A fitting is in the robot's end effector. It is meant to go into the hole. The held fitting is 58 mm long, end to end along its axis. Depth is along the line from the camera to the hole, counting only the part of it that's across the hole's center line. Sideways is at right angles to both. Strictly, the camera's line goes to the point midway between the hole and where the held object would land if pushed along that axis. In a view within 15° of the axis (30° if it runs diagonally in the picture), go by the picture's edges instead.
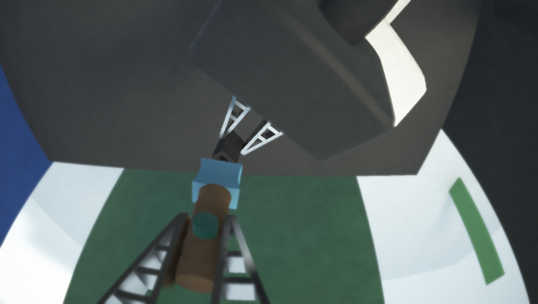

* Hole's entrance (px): (223, 160)
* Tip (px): (222, 162)
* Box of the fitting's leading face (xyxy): [216, 159, 229, 165]
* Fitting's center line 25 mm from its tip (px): (213, 201)
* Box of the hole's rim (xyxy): [218, 156, 229, 165]
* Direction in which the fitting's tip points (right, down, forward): [-0.02, -0.51, 0.86]
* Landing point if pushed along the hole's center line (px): (232, 139)
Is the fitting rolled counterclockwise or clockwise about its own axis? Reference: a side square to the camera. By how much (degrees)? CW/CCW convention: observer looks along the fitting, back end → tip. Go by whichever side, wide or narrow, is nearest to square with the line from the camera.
Hard to tell from this view: somewhere between 18.0° clockwise and 12.0° counterclockwise. I'd look again from closer, or from another side.
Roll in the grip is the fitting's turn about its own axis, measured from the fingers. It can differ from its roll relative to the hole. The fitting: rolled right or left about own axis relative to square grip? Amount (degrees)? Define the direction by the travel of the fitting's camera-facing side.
Can't tell exactly from this view: somewhere between 8.0° left and 22.0° right. A closer look or another angle would help.
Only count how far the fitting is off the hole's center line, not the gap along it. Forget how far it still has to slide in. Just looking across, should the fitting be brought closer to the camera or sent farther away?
farther away
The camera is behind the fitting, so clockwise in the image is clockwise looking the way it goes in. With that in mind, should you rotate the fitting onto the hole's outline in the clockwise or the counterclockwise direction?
Rotate it in the clockwise direction.
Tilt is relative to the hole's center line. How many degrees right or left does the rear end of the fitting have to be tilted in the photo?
4.3° left.
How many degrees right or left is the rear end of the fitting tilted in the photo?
4.3° right.
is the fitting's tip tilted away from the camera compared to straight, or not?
yes
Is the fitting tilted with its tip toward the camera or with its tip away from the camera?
It's tilted 7.2° with its tip away from the camera.
